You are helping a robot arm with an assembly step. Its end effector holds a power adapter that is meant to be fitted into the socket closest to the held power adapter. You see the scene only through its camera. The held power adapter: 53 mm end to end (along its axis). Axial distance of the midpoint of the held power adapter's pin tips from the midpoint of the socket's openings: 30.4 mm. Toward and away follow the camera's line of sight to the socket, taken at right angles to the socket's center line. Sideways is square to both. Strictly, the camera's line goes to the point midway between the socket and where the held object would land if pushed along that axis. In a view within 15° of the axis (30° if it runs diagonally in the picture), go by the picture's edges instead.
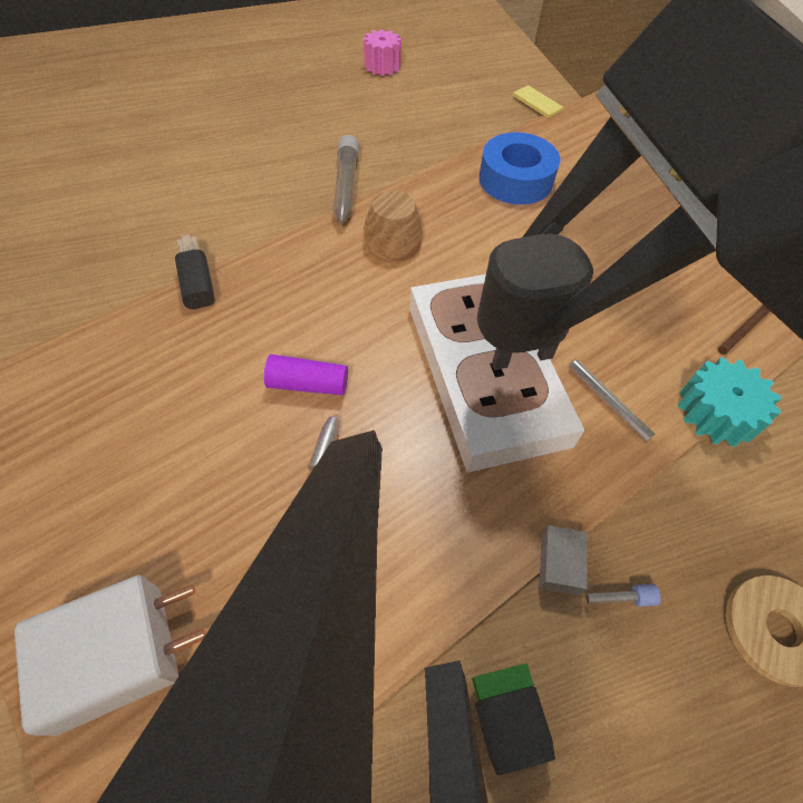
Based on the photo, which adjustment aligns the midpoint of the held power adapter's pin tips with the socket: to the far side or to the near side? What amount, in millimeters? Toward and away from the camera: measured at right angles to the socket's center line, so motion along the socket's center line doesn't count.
0 mm
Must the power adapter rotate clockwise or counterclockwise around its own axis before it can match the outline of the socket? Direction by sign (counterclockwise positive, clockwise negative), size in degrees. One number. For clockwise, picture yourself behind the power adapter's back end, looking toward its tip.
0
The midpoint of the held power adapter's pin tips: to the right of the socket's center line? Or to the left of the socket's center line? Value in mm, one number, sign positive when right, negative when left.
1
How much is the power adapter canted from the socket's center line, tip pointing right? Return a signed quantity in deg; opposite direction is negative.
0
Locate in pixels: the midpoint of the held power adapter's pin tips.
[514, 345]
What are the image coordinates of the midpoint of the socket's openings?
[502, 381]
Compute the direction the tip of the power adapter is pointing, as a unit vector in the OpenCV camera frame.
[-0.03, 0.53, 0.85]
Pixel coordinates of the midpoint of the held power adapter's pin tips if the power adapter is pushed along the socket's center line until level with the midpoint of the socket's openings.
[502, 381]
